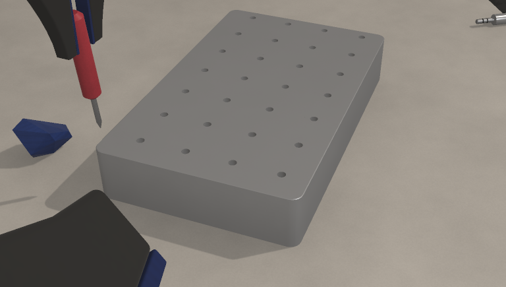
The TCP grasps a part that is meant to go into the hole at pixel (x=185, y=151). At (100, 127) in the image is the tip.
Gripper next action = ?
Tilt the part's top 2.9° right and 4.8° away from the camera, pivoting on its tip. Move the part 37.4 mm right and 17.9 mm towards the camera. Then slide it straight in.
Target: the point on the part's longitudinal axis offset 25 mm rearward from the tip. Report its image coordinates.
(90, 85)
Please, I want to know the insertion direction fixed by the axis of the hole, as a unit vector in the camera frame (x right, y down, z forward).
[-0.02, 0.81, 0.59]
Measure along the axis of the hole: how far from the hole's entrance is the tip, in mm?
6.6 mm
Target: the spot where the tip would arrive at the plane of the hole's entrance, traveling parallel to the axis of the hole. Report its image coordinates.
(102, 139)
